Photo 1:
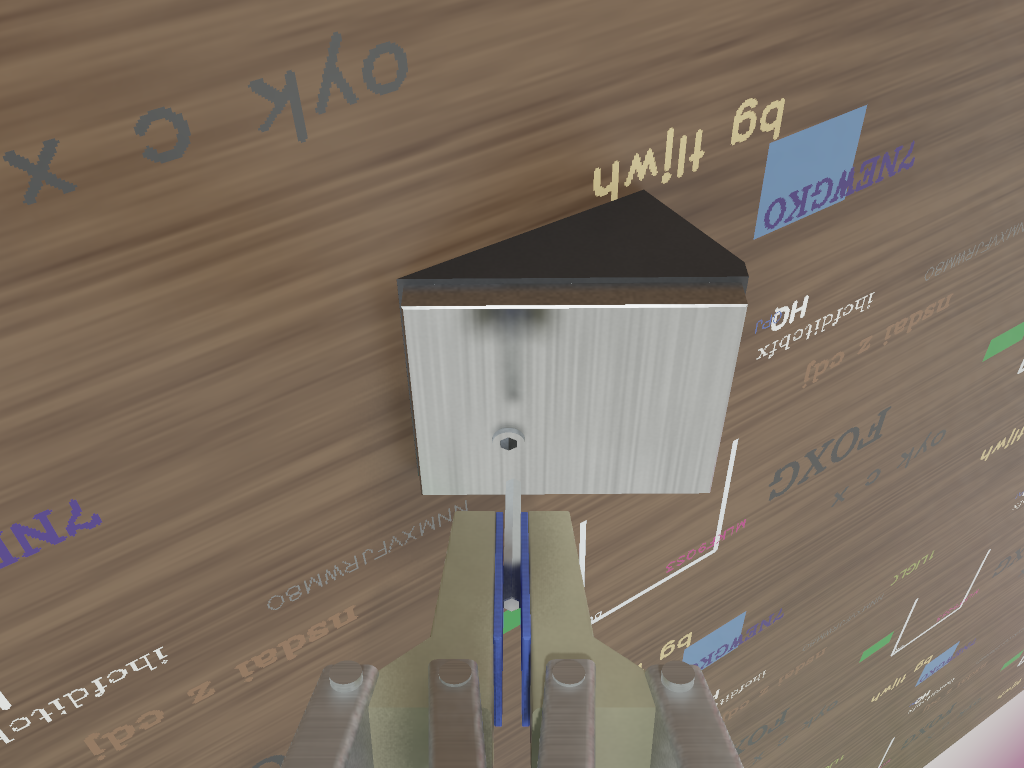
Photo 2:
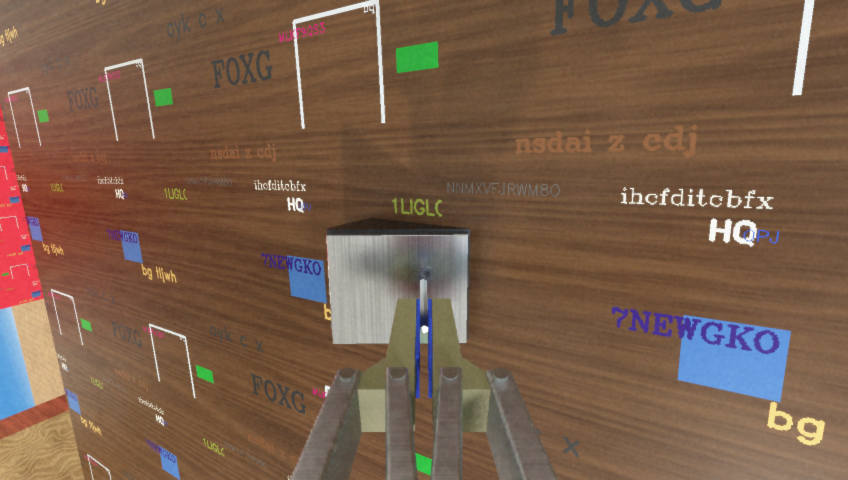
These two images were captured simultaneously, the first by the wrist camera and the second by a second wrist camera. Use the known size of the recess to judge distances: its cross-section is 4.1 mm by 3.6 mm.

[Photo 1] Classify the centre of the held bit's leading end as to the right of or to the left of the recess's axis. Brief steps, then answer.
Tip at [513, 484], recess at [508, 443]
Gap along the axis ≈ 11.5 mm
Pushed straight in, it lands at [513, 443]
Its miss has a component of 4.8 px to the right
Scale that way ≈ 4.68 px/mm
Offset = 4.8 / 4.68 = 1.0 mm
Answer: Right
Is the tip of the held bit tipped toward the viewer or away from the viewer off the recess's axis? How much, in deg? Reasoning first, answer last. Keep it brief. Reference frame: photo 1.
If it were straight, the held bit would be seen about 49° from end-on
It's seen about 37° from end-on
Its rear end leans 49 - 37 = 12° toward the viewer, so its tip points away from the viewer
Answer: Away, 12 degrees
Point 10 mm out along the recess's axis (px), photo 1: [508, 479]
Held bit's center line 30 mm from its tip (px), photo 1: [511, 586]
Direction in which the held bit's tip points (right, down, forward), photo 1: [0.01, -0.52, 0.86]
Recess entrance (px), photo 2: [425, 274]
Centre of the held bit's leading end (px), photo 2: [423, 282]
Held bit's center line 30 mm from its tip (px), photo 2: [424, 322]
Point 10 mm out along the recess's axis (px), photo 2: [425, 281]
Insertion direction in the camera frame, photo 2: [0.00, -0.23, 0.97]
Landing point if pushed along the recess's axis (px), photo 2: [423, 274]
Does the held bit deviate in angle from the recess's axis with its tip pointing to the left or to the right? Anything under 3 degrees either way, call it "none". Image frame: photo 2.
none
